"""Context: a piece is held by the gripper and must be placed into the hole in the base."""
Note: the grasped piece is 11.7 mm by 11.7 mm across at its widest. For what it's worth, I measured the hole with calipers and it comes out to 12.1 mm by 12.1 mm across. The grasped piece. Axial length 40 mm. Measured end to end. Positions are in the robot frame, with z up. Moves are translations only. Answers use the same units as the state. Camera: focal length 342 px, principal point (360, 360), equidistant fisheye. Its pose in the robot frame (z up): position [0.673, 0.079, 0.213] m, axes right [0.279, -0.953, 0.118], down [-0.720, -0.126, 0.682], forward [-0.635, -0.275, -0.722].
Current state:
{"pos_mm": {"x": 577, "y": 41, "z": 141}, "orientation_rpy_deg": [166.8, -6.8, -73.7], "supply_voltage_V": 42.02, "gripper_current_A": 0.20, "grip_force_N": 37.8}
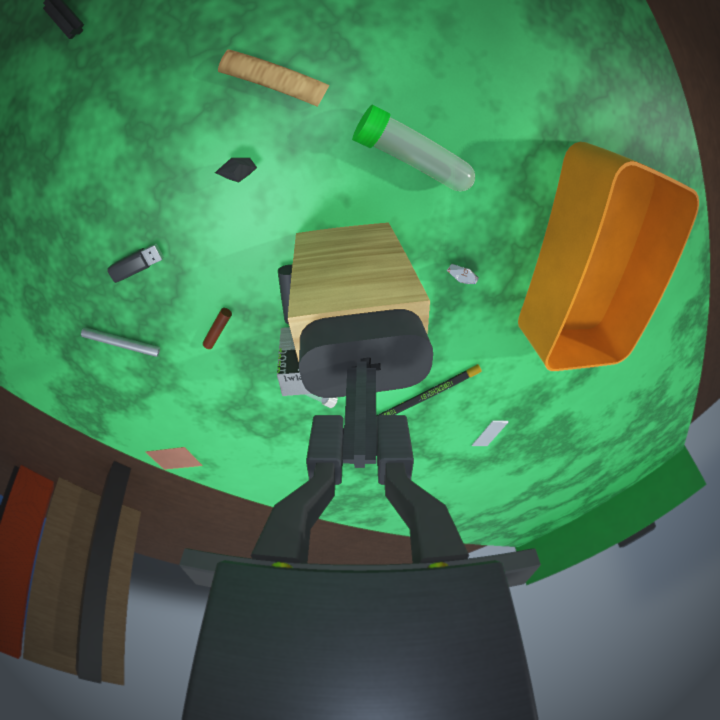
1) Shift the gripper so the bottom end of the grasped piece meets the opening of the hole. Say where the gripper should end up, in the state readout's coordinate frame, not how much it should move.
{"x": 577, "y": 39, "z": 140}
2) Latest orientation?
[166.8, -6.8, -73.7]
